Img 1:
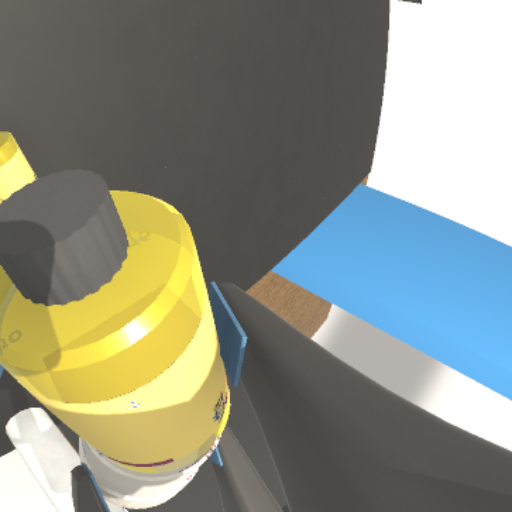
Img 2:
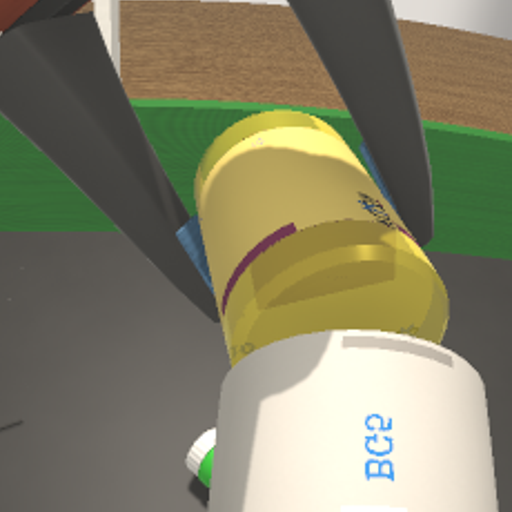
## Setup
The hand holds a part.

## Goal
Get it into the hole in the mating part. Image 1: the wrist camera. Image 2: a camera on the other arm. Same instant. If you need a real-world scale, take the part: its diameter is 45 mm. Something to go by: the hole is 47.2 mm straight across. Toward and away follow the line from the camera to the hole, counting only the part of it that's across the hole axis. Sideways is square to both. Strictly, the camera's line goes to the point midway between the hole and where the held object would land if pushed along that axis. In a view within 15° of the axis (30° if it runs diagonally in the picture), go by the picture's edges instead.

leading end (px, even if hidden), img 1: (158, 407)
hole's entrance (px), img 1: (152, 413)
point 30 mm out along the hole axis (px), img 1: (166, 373)
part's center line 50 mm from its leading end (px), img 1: (104, 319)
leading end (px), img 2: (347, 347)
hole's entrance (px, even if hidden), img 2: (352, 406)
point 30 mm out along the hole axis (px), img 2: (352, 283)
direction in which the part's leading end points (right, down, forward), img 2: [0.30, 0.71, -0.64]
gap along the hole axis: 11.6 mm
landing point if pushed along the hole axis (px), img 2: (346, 400)
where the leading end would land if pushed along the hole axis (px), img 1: (153, 420)

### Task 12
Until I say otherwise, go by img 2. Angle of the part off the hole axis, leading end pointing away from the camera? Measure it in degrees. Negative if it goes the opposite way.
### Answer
-11

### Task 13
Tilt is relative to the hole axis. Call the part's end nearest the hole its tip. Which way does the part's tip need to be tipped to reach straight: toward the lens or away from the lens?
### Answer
Away from the lens, by 11°.

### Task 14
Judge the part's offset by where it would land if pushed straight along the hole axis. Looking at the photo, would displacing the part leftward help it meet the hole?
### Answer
No

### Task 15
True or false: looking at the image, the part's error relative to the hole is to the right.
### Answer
False

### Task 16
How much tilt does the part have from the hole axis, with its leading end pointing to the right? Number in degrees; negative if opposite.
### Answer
+18

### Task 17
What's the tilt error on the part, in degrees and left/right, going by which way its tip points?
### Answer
18° right

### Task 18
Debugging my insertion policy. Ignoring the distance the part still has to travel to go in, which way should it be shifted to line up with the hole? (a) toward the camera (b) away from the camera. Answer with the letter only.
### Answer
b

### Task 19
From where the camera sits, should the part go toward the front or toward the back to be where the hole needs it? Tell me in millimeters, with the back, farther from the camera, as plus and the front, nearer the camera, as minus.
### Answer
+2.6 mm

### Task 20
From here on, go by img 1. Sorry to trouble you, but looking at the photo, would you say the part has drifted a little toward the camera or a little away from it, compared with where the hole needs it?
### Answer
toward

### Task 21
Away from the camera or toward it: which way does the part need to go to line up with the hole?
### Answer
away

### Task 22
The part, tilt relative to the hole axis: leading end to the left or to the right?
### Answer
right

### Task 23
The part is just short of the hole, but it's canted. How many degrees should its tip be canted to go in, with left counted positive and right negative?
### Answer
+20°
